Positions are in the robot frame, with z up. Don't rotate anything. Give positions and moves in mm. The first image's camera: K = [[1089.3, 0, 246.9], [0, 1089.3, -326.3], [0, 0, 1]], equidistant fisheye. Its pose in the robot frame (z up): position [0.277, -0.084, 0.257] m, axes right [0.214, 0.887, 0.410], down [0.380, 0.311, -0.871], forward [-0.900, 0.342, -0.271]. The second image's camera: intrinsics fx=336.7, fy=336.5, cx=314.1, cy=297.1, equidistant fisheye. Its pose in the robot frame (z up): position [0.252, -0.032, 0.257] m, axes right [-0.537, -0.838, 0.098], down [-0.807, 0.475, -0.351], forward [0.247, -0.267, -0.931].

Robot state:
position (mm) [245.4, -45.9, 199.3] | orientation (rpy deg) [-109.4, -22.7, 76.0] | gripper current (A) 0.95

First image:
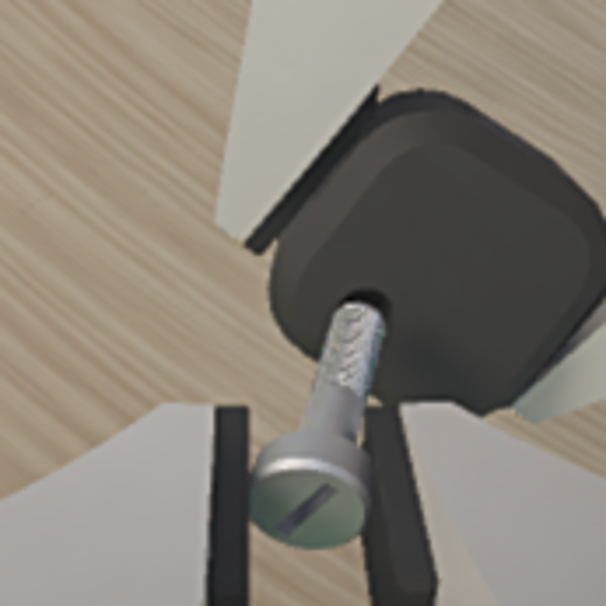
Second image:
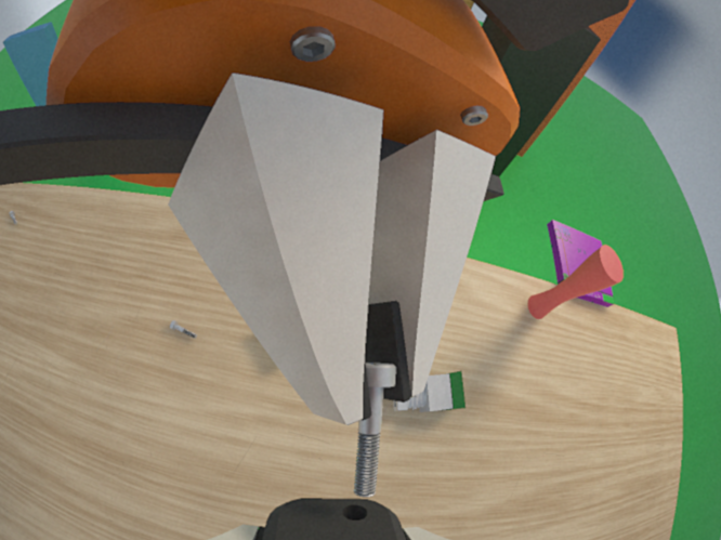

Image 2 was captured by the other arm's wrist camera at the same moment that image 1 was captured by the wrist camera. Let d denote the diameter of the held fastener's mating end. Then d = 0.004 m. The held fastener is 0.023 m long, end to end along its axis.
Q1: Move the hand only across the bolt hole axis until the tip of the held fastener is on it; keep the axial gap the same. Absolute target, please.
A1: [246.2, -45.2, 198.7]
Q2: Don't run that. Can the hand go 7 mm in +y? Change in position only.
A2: [0.0, 7.0, 0.0]
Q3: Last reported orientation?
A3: [-109.4, -22.7, 76.0]
